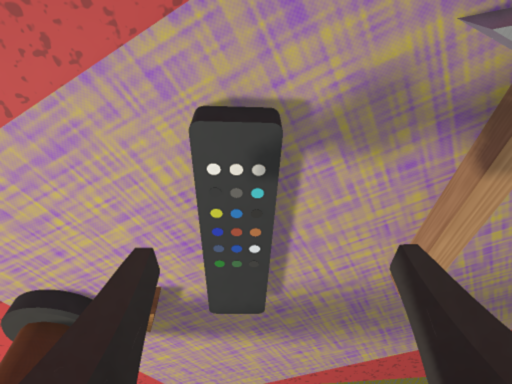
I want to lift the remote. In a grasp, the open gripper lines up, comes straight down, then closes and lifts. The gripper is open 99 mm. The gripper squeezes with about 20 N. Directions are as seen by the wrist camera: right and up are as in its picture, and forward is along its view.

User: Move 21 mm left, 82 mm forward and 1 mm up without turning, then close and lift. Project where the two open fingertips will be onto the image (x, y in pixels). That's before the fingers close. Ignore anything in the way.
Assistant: (165, 230) and (309, 228)

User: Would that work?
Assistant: Yes

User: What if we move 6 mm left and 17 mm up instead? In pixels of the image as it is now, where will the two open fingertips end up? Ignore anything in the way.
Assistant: (142, 218) and (379, 215)

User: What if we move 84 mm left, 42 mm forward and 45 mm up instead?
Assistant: (31, 160) and (209, 159)

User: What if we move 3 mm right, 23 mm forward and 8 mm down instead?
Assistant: (179, 265) and (379, 262)

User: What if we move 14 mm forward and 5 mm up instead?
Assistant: (166, 240) and (380, 237)
